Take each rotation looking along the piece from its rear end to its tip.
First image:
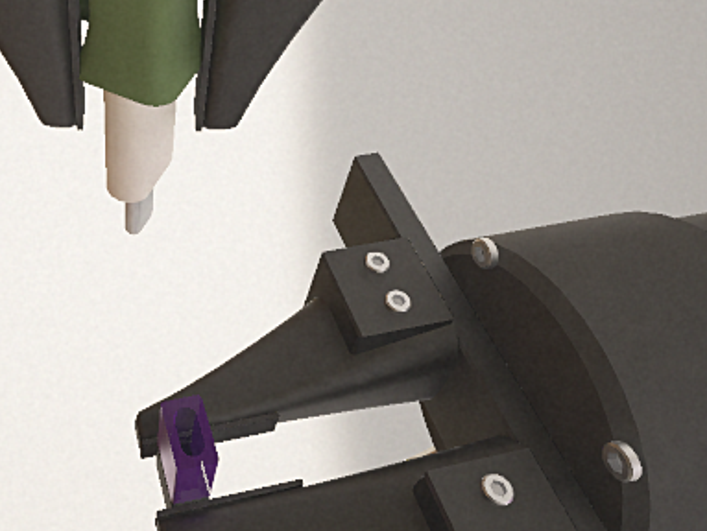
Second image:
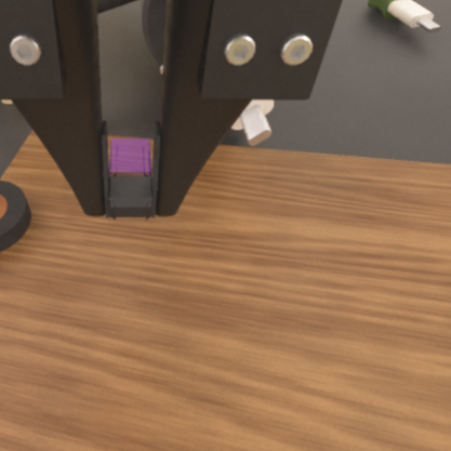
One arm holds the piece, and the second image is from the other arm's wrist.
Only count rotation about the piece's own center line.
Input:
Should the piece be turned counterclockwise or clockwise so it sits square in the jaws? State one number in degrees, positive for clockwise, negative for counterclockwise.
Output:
-28
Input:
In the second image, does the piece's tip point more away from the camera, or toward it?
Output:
Toward
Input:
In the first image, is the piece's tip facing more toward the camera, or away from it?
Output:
Away
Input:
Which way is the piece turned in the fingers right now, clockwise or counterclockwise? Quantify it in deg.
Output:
Clockwise, 28°
